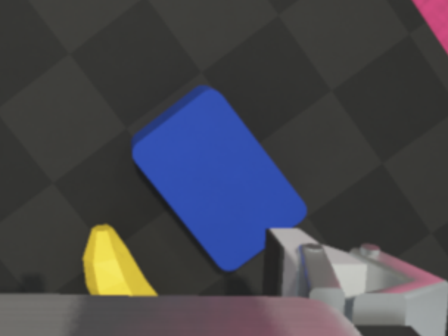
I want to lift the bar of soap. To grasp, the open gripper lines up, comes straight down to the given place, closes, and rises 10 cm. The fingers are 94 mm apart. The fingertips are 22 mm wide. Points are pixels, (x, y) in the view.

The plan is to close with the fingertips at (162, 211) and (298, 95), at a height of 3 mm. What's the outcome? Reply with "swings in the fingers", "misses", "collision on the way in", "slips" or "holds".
holds
